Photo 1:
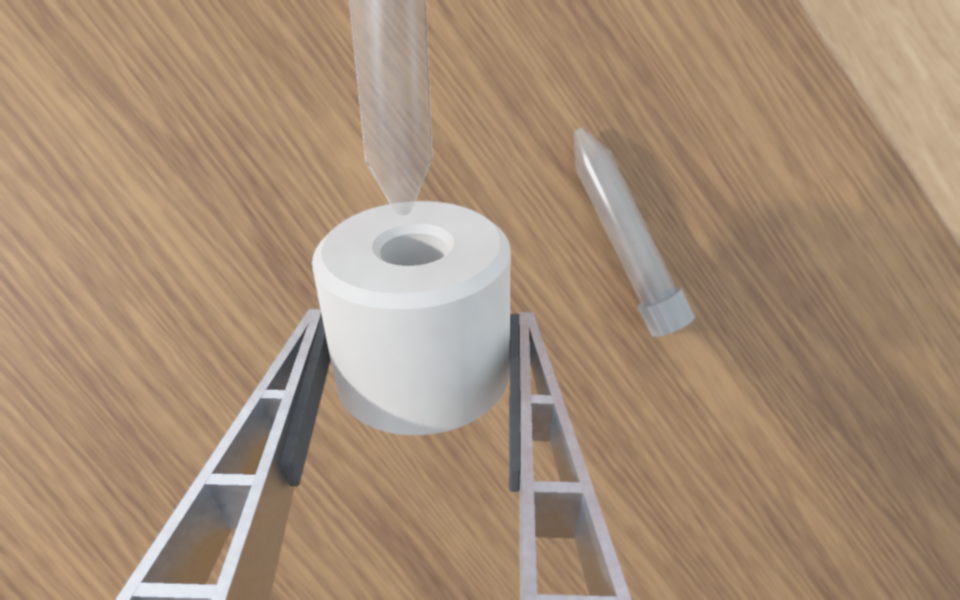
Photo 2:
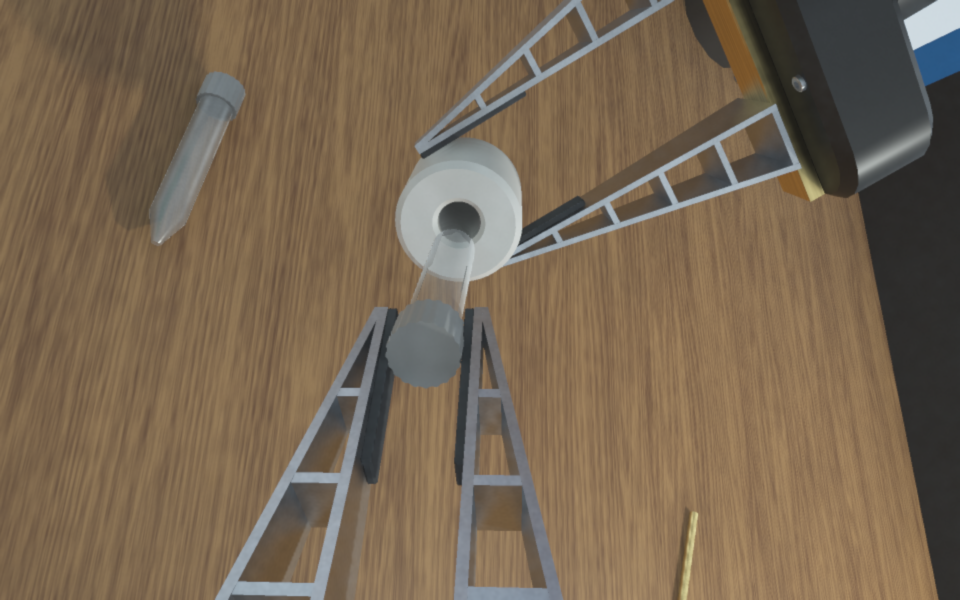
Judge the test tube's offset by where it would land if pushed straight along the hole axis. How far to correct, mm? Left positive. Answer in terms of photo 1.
-1.3 mm
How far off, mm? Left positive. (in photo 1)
1.3 mm
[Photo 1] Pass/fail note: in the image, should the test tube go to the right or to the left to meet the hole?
To the right
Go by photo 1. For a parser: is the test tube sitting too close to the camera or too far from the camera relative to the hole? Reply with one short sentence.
It is too far from the camera.
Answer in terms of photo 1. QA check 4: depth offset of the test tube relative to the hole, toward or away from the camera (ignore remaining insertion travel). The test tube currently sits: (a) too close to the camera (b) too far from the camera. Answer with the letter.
b
